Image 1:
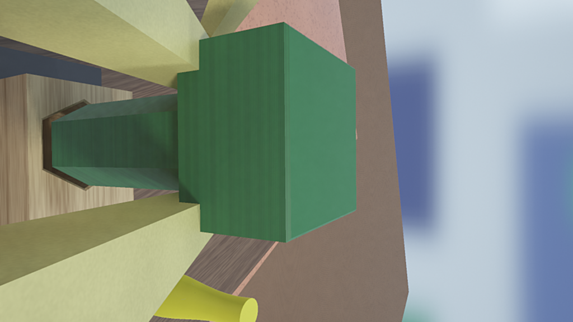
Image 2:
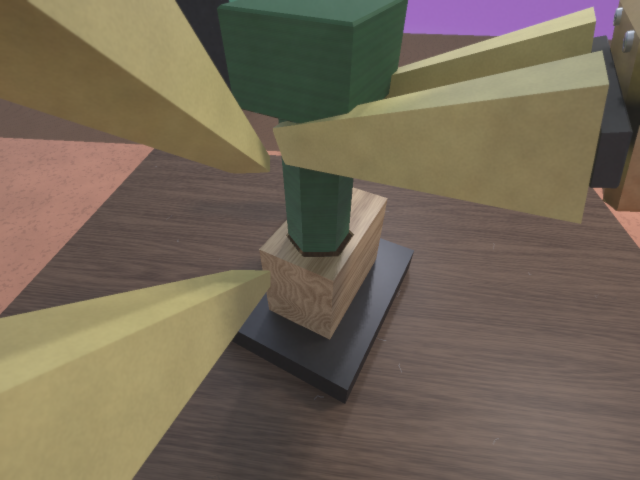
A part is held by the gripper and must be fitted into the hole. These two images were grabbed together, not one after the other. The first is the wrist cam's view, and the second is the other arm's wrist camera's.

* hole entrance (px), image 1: (84, 145)
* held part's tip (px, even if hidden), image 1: (87, 145)
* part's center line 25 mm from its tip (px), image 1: (120, 144)
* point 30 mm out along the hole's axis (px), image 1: (124, 144)
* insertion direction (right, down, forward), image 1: [-0.87, -0.01, 0.49]
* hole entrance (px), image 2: (320, 235)
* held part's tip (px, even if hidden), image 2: (318, 234)
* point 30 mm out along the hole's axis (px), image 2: (320, 198)
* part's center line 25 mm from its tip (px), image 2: (318, 204)
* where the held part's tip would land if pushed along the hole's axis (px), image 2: (318, 234)
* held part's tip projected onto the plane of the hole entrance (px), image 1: (87, 145)
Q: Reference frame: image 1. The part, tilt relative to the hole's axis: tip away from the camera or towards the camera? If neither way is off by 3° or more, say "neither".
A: neither
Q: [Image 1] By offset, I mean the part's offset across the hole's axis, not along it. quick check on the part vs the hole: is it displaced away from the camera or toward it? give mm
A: away from the camera, 1 mm
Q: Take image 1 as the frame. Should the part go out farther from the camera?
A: No
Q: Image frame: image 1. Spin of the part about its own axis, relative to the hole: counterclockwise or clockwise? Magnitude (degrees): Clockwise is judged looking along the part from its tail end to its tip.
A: 0°
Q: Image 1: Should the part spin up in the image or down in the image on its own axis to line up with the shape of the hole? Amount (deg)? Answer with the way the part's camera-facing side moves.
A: 0°
